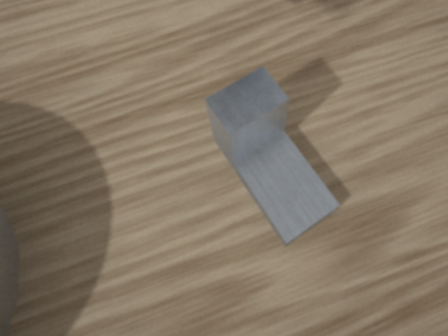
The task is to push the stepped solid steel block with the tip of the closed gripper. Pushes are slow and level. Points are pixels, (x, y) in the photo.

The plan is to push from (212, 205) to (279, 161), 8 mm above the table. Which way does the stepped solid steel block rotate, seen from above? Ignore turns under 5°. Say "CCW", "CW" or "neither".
CCW
